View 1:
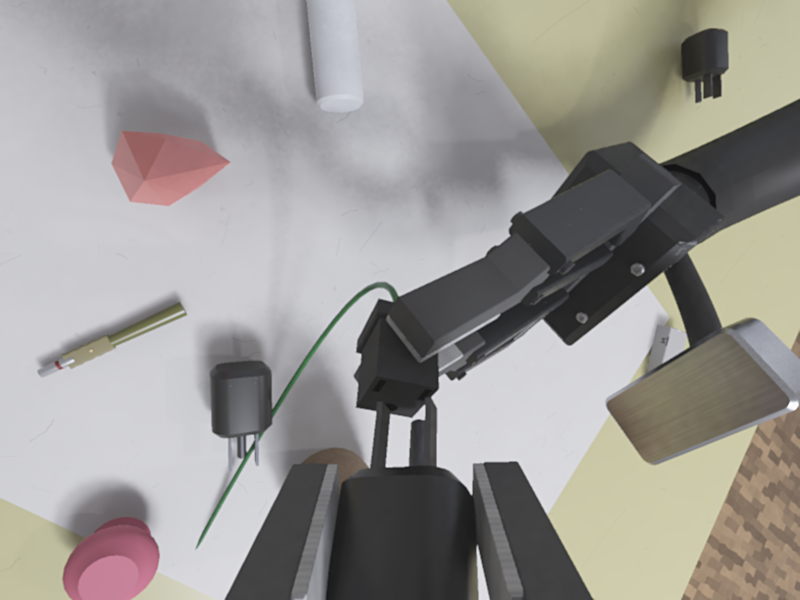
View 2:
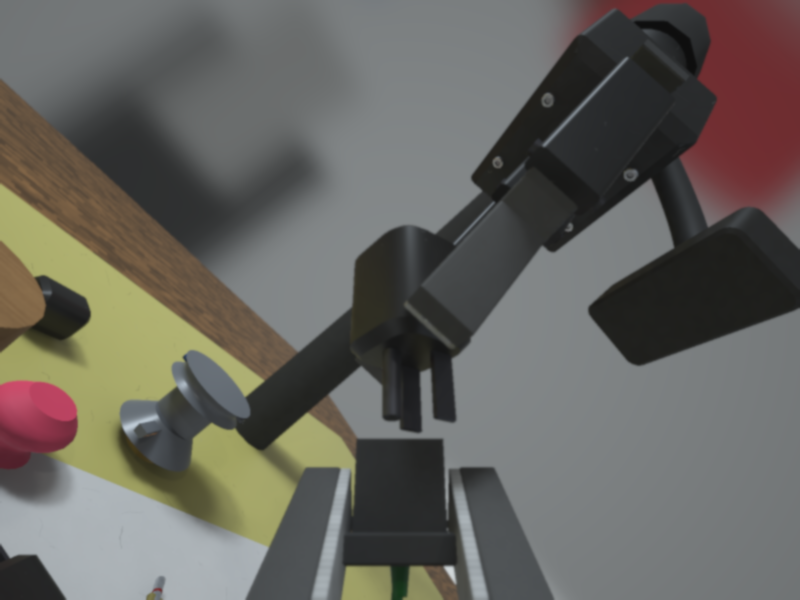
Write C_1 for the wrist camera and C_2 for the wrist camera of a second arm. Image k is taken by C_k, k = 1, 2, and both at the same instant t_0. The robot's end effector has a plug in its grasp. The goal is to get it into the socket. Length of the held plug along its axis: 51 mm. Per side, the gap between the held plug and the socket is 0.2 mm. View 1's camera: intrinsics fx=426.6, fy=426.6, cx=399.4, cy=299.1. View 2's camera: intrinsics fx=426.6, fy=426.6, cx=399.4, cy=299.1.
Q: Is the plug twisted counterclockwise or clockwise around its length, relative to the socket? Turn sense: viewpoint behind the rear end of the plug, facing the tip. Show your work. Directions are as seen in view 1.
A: Across its tip, its midline runs from [388, 414] to [439, 410]
Matched to the socket, that would run from [387, 406] to [437, 418]
So it's rolled about 38° counterclockwise
So: Counterclockwise

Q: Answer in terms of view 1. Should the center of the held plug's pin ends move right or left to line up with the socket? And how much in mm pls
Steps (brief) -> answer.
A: Tip at [413, 412], socket at [395, 398]
Gap along the axis ≈ 4.4 mm
Pushed straight in, it lands at [413, 397]
Its miss has a component of 17.7 px right
Scale that way ≈ 3.67 px/mm
Offset = 17.7 / 3.67 = 4.8 mm
So: 4.8 mm left

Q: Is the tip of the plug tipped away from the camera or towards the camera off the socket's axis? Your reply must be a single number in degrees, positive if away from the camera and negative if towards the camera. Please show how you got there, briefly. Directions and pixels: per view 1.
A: Tip at [413, 412]
30 mm back along its center line: [406, 540]
If it were straight, that would be at [412, 540]
The difference has a component of 0.1 px towards the camera
At about 0.94 px/mm, that's 0.1 / 0.94 = 0.1 mm
Its rear end leans asin(0.1 / 30) = 0° that way
So: 0

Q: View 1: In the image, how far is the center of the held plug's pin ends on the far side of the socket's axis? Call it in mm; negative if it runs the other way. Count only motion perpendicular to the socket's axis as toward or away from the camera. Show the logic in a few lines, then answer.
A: View 1: tip at [413, 412], socket at [395, 398]
View 2: tip at [411, 423], socket at [399, 445]
Let g be the gap along the axis, d the offset away from view 1's camera, and s the offset to the right in view 1
s ≈ 4.8 mm
In view 1 it looks 3.4 mm out along the axis: 0.89 g + 0.45 d - 0.01 s = 3.4
In view 2 it looks 2.8 mm across the axis (right is positive): -0.94 d + 0.34 s = 2.8
Solving: g = 4.5 mm, d = -1.2 mm
So: -1.2

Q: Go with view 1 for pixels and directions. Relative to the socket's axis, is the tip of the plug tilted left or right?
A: Right

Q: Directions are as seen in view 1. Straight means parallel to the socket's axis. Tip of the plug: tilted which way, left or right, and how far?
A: 2° to the right
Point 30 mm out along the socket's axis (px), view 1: [391, 519]
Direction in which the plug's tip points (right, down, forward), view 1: [0.07, -0.76, 0.64]
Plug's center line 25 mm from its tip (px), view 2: [409, 330]
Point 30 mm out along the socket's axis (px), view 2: [399, 333]
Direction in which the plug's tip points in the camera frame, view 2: [0.01, 0.86, -0.51]
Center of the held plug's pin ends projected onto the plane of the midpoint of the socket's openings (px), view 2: [411, 442]
